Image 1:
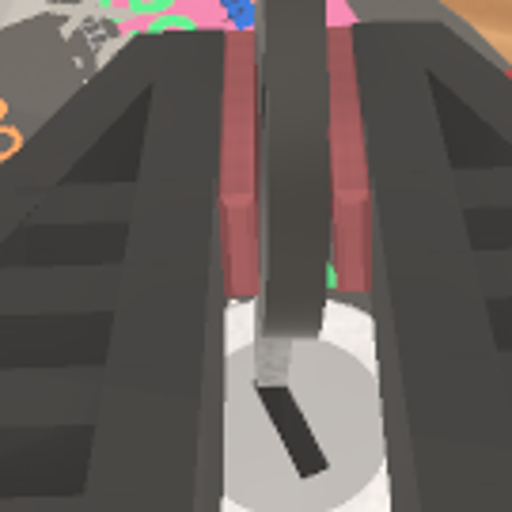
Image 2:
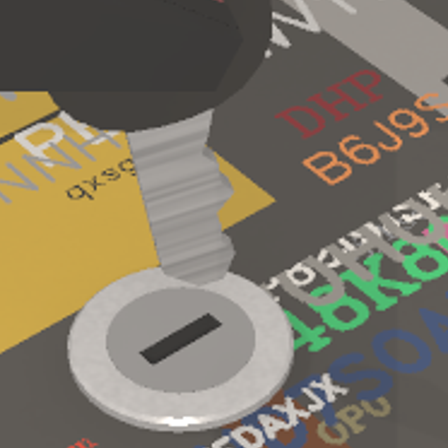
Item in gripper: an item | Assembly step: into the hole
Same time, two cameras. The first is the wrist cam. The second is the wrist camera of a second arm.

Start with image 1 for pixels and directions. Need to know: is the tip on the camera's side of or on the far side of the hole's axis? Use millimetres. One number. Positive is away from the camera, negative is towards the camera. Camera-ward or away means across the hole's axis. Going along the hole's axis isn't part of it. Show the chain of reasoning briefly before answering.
Image 1: tip at (268, 342), hole at (290, 423)
Image 2: tip at (208, 275), hole at (181, 339)
Let g be the gap along the axis, d the offset away from image 1's camera, and s the offset to the right in image 1
s ≈ -1.2 mm
In image 1 it looks 5.6 mm out along the axis: 0.42 g + 0.91 d + 0.01 s = 5.6
In image 2 it looks 5.9 mm out along the axis: 0.71 g + 0.18 d - 0.68 s = 5.9
Solving: g = 6.3 mm, d = 3.2 mm
Answer: +3.2
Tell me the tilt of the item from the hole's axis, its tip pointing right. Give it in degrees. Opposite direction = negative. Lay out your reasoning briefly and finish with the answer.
Tip at (268, 342)
30 mm back along its center line: (287, 153)
If it were straight, that would be at (249, 81)
The difference has a component of 32.9 px right
At about 18.8 px/mm, that's 32.9 / 18.8 = 1.7 mm
Its top leans asin(1.7 / 30) = 3° that way, so its tip points left
Answer: -3
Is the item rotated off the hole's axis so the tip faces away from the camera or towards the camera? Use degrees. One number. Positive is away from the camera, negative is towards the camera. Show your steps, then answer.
If it were straight, the item would be seen about 28° from end-on
It's seen about 19° from end-on
Its top leans 28 - 19 = 9° towards the camera, so its tip points away from the camera
Answer: +9
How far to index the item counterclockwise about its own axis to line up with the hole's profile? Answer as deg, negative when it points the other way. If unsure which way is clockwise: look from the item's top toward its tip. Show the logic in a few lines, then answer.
Across its tip, its midline runs from (254, 342) to (282, 342)
Matched to the hole, that would run from (255, 347) to (281, 337)
So it's rolled about 23° clockwise
Answer: +23
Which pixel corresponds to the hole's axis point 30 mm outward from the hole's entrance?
(277, 194)
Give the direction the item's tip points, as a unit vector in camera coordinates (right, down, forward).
[-0.01, 0.40, 0.92]
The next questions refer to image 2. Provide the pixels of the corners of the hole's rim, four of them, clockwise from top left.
(138, 353), (208, 312), (223, 325), (152, 366)
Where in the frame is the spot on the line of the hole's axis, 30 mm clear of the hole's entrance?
(168, 84)
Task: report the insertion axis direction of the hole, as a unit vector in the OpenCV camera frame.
[-0.05, 0.65, 0.76]
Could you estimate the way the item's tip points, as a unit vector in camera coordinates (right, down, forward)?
[0.07, 0.56, 0.82]
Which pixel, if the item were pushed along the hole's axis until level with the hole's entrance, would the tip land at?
(210, 323)
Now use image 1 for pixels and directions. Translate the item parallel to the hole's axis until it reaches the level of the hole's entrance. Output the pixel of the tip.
(271, 383)
